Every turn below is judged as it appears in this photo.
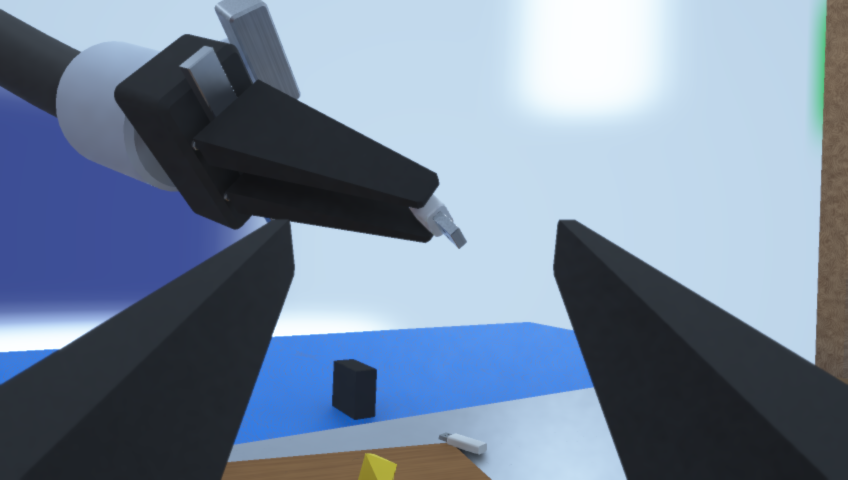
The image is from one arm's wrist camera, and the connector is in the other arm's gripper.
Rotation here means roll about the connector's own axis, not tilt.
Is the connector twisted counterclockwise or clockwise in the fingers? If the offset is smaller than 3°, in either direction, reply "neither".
Counterclockwise
